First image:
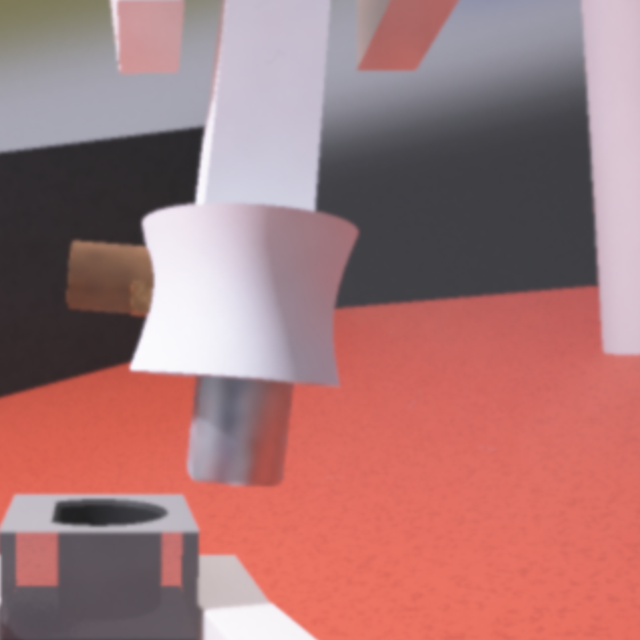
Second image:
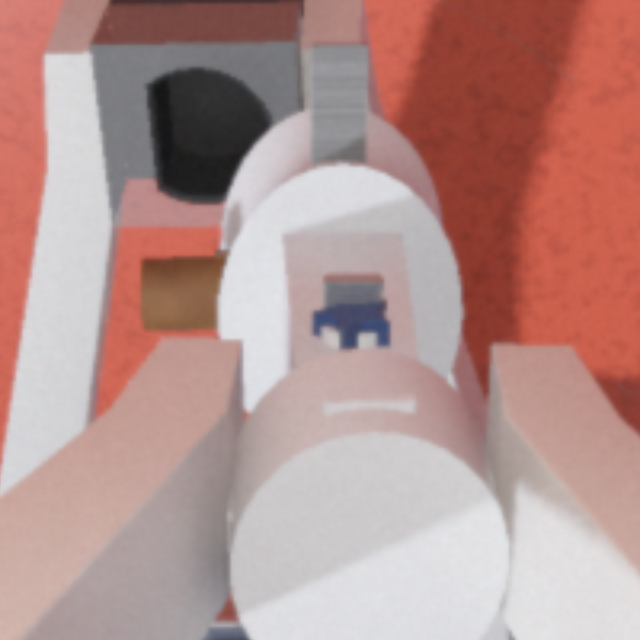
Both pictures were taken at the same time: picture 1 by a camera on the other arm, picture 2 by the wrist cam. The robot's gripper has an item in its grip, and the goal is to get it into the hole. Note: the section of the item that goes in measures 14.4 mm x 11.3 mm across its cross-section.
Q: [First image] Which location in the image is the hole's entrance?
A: (98, 511)

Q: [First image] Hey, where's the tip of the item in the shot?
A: (222, 479)

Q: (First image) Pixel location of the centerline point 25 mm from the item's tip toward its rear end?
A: (244, 267)

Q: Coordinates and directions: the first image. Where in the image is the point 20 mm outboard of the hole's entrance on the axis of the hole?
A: (98, 354)

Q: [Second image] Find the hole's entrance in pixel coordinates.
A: (200, 138)

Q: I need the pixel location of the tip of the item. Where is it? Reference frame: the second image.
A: (327, 206)

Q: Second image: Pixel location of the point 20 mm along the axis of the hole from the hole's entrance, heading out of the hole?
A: (181, 216)

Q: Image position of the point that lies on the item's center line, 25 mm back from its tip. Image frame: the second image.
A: (338, 301)

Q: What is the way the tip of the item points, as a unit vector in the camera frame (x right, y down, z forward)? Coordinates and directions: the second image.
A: [-0.07, -0.47, 0.88]

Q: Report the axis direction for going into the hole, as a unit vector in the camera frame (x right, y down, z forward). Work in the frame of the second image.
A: [0.01, -0.53, 0.85]

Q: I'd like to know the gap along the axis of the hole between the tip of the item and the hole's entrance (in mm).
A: 5

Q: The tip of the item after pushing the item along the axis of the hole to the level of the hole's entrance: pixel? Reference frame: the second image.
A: (329, 186)

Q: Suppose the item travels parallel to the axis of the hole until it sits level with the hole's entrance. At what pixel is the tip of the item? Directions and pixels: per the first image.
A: (221, 522)

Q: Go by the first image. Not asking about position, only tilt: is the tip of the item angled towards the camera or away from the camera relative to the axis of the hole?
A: towards

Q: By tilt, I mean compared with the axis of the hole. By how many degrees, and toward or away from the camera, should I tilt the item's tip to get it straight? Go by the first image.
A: 4 degrees, away from the camera.

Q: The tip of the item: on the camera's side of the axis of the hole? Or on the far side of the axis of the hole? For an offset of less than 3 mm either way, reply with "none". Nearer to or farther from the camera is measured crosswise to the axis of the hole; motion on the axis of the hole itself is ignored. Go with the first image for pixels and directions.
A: camera's side

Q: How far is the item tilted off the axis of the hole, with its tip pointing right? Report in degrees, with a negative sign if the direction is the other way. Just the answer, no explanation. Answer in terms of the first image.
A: -4

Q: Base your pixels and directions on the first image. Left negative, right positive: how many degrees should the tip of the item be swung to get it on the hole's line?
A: 4°

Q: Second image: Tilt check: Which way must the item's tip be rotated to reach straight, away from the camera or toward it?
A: The tip must be rotated 5° toward the camera.
